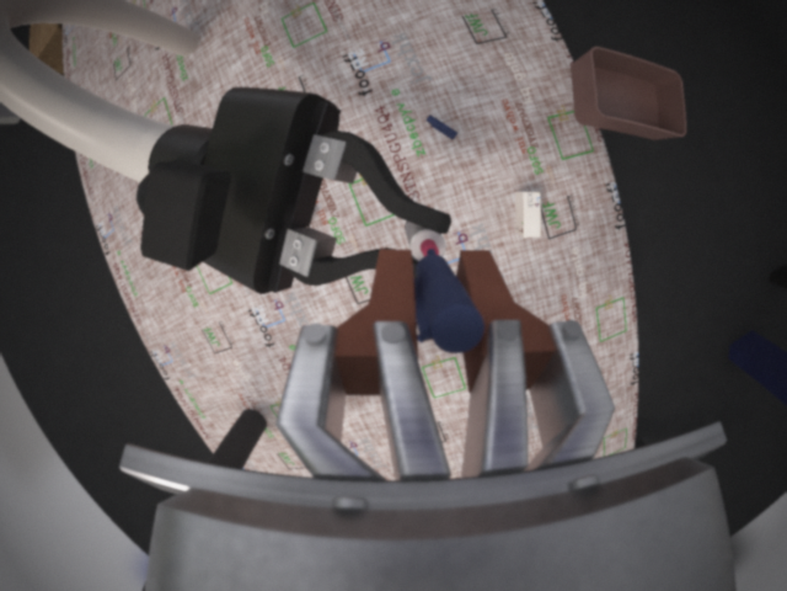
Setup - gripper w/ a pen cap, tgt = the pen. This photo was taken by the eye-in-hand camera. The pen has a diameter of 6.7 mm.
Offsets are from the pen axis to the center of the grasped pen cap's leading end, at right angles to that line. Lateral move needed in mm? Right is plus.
2 mm
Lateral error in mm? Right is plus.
-2 mm
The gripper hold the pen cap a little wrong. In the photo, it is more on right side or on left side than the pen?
Left side
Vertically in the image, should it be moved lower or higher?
Higher
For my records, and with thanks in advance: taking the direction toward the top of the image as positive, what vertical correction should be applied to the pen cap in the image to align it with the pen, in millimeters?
+1 mm
